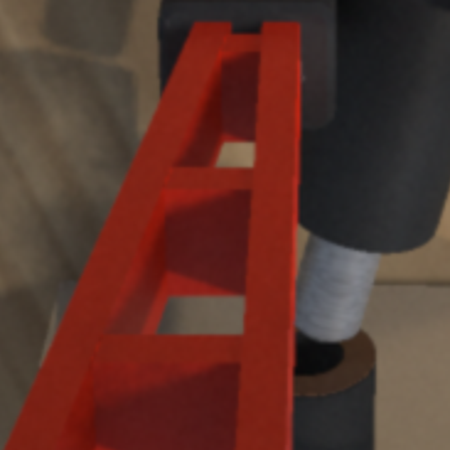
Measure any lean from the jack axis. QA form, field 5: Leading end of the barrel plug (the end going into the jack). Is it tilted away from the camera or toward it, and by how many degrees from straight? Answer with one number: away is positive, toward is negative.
3°
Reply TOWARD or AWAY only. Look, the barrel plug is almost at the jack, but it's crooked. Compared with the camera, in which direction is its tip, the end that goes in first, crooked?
AWAY
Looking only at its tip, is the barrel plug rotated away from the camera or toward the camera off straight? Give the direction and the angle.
Away from the camera, 3°
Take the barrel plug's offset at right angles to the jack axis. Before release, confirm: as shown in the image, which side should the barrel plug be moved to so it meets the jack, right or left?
Left
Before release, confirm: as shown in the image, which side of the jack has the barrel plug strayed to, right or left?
Right
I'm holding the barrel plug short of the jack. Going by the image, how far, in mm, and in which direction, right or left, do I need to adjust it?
1.2 mm, left
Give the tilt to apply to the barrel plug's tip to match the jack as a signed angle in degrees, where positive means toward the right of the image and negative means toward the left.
+14°
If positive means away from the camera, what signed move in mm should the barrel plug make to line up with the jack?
-1.1 mm
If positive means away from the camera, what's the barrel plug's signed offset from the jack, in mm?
+1.1 mm
